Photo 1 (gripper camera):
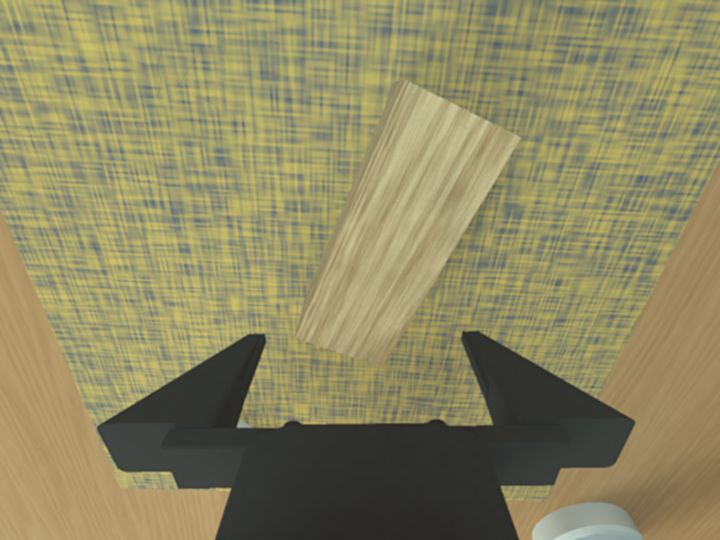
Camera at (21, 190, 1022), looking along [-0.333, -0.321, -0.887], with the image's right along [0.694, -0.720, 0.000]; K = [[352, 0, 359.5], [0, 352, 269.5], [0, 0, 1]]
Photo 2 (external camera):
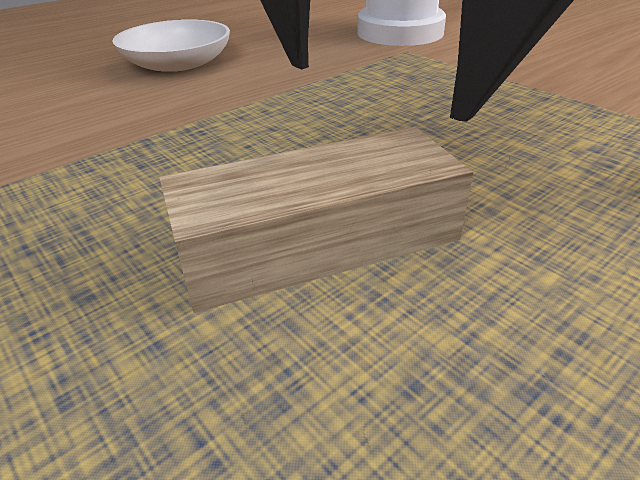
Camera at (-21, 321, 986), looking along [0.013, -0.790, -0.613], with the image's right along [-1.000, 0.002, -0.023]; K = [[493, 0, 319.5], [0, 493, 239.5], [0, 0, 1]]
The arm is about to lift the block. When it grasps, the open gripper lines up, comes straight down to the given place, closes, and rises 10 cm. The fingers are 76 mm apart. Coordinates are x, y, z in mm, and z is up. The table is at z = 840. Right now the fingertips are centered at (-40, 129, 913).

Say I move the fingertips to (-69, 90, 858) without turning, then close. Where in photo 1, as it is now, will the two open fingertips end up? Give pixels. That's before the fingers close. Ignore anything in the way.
(312, 343) and (441, 341)

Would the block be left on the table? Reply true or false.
true

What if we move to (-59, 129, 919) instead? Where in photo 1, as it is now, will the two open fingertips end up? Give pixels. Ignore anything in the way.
(233, 374) and (427, 372)

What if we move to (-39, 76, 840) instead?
(364, 309) and (487, 308)

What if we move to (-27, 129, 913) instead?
(287, 316) and (490, 314)

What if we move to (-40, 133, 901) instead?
(266, 314) and (449, 312)
